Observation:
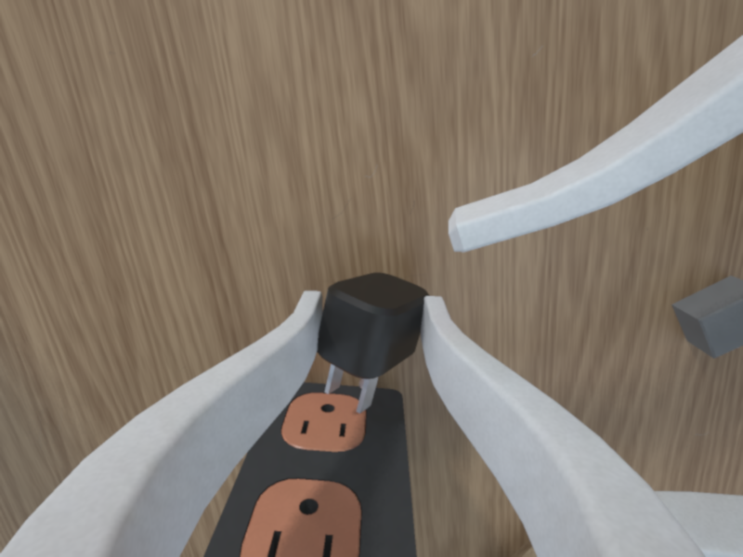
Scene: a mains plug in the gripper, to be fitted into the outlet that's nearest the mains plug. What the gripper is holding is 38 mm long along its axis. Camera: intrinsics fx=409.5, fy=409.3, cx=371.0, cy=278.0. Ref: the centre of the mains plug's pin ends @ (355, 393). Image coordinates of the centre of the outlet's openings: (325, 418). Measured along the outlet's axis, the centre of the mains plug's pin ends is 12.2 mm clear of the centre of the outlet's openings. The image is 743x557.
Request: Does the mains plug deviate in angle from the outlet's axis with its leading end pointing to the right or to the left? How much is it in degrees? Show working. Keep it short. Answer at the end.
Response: Leading end at (355, 393)
30 mm back along its center line: (377, 312)
If it were straight, that would be at (362, 311)
The difference has a component of 15.1 px to the right
At about 3.2 px/mm, that's 15.1 / 3.2 = 4.7 mm
Its rear end leans asin(4.7 / 30) = 9° that way, so its leading end points to the left
Answer: left, 9 degrees

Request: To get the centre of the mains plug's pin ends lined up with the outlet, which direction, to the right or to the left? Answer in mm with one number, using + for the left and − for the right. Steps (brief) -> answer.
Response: Leading end at (355, 393), outlet at (325, 418)
Gap along the axis ≈ 12.2 mm
Pushed straight in, it lands at (353, 423)
Its miss has a component of 28.2 px to the right
Scale that way ≈ 2.89 px/mm
Offset = 28.2 / 2.89 = 9.8 mm
Answer: +9.8

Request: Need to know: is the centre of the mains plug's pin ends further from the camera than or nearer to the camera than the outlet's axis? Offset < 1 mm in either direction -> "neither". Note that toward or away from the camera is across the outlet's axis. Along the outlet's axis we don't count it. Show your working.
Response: Leading end at (355, 393), outlet at (325, 418)
Gap along the axis ≈ 12.2 mm
Pushed straight in, it lands at (353, 423)
Its miss has a component of 3.9 px nearer to the camera
Scale that way ≈ 1.89 px/mm
Offset = 3.9 / 1.89 = 2.1 mm
Answer: nearer

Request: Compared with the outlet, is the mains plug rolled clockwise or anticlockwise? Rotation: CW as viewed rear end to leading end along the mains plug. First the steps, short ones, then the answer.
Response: Across its leading end, its midline runs from (339, 383) to (373, 403)
Matched to the outlet, that would run from (335, 389) to (376, 398)
So it's rolled about 31° clockwise
Answer: clockwise

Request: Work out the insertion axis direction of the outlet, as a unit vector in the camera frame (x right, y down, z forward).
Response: [-0.08, 0.94, 0.32]

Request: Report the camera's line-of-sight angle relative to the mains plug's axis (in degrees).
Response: 57 degrees

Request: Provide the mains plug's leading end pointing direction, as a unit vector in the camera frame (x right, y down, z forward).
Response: [-0.23, 0.93, 0.30]
